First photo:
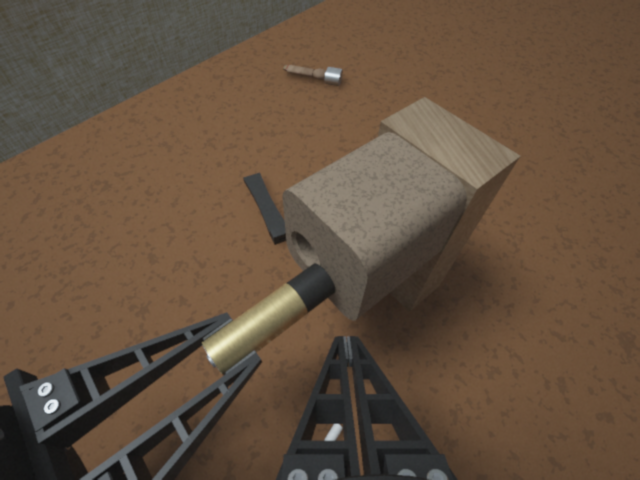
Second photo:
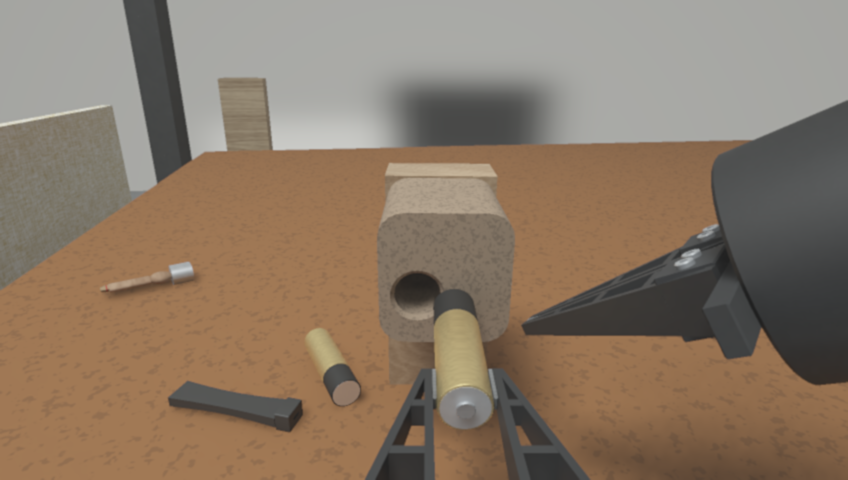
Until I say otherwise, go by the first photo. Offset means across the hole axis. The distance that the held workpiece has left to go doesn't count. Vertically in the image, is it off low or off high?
Low
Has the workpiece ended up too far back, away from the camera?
No
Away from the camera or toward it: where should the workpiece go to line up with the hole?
Away from it
